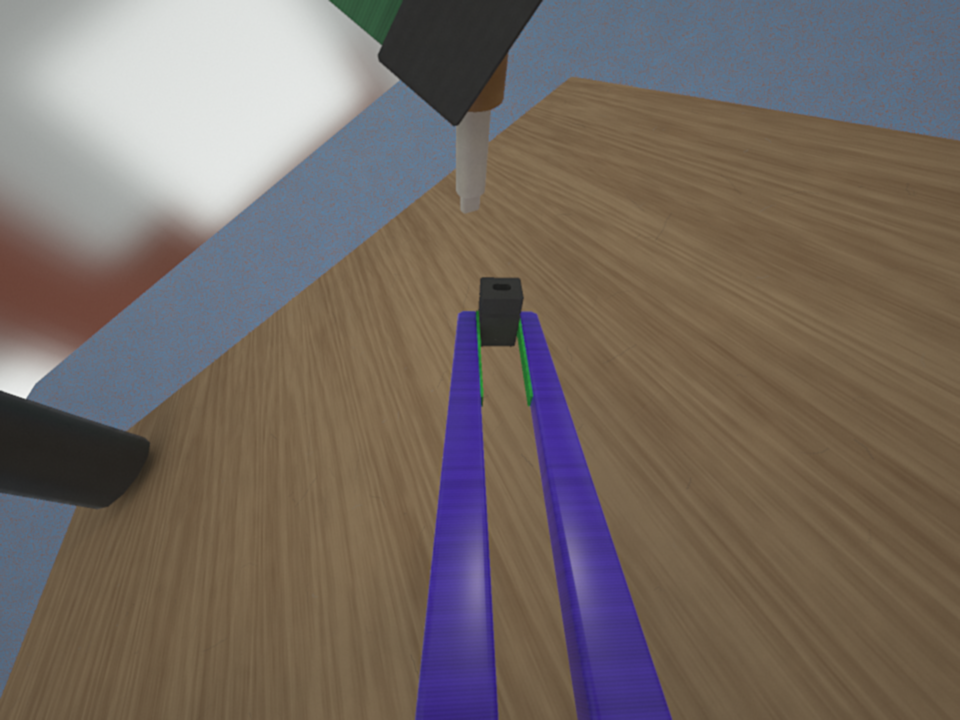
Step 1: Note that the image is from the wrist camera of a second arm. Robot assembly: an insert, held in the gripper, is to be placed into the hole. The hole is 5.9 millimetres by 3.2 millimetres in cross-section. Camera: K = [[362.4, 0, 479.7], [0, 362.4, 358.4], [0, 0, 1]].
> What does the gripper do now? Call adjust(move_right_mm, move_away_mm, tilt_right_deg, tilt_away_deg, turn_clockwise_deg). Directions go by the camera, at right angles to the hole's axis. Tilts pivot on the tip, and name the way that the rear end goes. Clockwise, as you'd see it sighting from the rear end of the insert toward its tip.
adjust(10.9, -2.1, -1, 12, 24)

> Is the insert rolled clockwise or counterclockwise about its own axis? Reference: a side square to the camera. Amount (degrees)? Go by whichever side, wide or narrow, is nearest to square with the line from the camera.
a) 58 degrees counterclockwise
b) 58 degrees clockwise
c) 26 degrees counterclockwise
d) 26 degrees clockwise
c

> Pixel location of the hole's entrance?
[501, 287]

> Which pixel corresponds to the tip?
[469, 208]

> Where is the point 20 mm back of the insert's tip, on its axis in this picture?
[472, 133]

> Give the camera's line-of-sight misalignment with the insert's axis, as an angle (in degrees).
50 degrees

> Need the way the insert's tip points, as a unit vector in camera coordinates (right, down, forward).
[-0.06, 0.46, 0.89]

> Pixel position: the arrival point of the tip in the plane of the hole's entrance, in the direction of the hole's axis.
[467, 280]
